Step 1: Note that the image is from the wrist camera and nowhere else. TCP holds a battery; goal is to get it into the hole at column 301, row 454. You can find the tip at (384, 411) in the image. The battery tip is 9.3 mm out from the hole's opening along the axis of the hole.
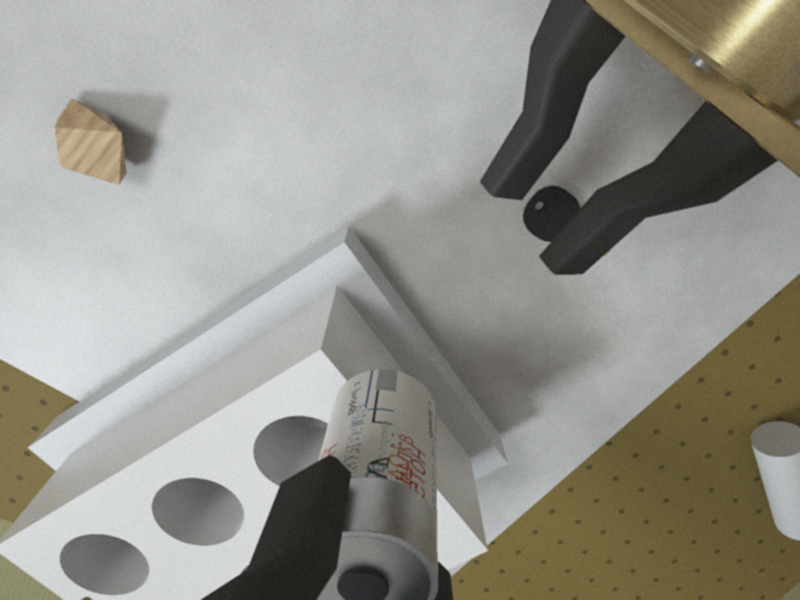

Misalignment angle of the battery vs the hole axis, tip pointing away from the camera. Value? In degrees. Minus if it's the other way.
-2.6

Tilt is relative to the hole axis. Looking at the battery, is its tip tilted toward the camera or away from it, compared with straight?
toward

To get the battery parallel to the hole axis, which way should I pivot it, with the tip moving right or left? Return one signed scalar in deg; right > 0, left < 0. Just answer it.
-3.1

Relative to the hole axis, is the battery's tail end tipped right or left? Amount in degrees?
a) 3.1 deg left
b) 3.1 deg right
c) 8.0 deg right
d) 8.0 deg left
a

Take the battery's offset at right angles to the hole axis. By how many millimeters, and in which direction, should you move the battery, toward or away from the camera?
29.2 mm away from the camera

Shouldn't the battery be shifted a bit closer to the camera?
No

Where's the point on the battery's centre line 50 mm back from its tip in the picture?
(368, 542)

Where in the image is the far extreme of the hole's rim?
(297, 491)

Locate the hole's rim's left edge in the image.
(253, 449)

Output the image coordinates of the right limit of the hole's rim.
(349, 460)

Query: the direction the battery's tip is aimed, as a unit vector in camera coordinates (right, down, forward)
[0.03, -0.44, 0.90]

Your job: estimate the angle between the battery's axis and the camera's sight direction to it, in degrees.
38.0 deg

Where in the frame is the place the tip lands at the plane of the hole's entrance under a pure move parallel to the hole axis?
(385, 395)

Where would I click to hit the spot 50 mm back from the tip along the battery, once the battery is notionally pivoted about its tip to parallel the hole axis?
(381, 537)
